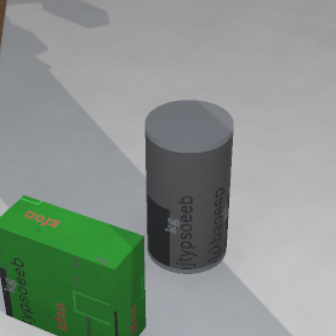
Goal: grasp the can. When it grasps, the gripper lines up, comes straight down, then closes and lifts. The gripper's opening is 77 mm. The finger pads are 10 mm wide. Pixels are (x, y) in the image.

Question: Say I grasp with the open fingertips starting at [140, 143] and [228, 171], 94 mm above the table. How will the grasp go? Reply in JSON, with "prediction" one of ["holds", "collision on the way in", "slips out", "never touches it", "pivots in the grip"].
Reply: {"prediction": "holds"}
